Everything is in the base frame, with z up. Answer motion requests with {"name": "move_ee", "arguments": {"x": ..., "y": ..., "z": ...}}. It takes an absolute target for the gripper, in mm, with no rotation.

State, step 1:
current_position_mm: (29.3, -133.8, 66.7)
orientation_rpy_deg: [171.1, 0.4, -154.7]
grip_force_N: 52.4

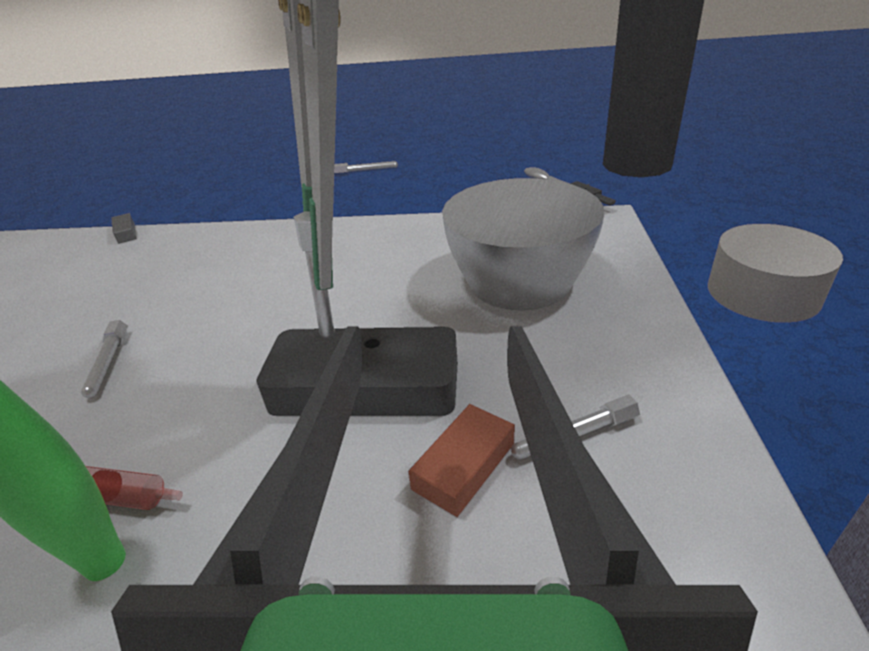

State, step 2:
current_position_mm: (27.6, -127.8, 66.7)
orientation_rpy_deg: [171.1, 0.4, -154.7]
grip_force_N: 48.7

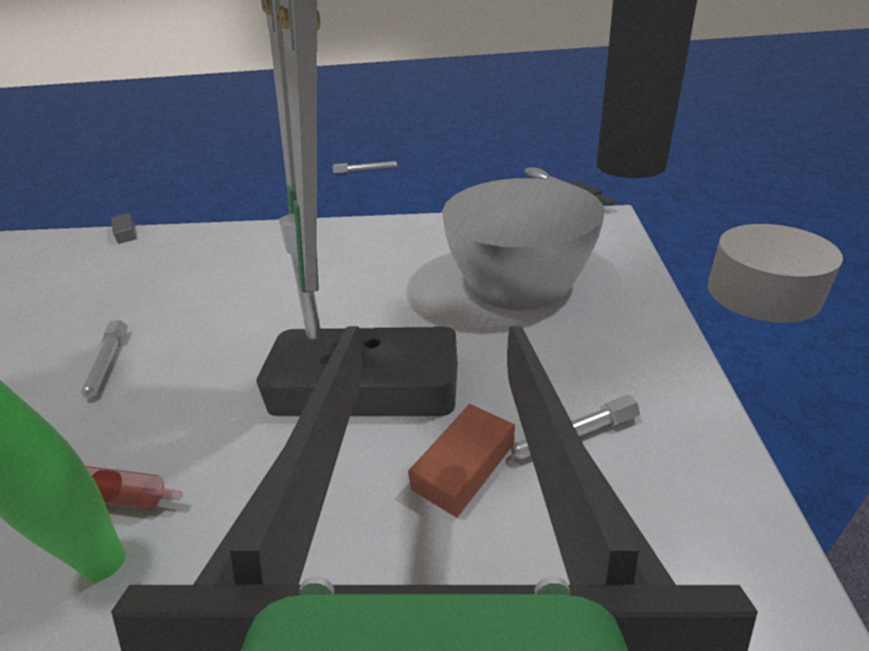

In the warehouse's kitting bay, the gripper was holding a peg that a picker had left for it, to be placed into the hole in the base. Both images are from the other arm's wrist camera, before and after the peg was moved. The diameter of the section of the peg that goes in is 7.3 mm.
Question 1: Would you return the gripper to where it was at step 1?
{"name": "move_ee", "arguments": {"x": 29.3, "y": -133.8, "z": 66.7}}
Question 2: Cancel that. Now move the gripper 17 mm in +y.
{"name": "move_ee", "arguments": {"x": 27.6, "y": -110.8, "z": 66.7}}
